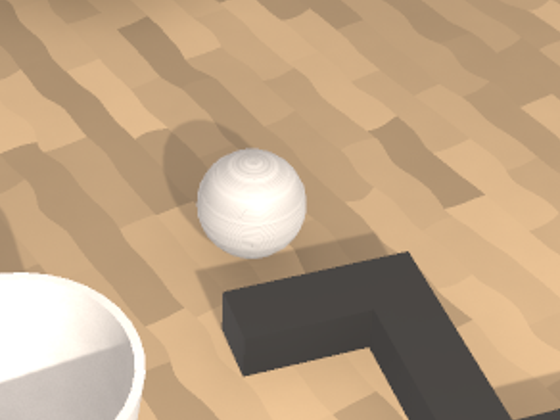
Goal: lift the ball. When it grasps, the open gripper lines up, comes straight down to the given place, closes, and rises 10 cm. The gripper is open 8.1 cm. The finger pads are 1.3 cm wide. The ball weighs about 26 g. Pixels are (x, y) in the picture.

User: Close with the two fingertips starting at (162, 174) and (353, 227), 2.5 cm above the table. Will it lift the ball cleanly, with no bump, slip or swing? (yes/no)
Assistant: yes
